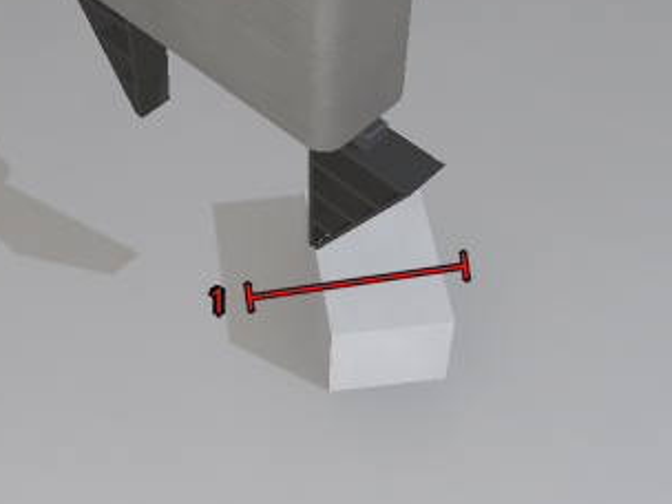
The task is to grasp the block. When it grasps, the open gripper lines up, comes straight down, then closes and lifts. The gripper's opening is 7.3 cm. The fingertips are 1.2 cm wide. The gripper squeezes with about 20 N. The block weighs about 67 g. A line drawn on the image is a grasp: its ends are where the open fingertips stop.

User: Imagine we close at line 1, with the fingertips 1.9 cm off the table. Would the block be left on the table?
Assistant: No.
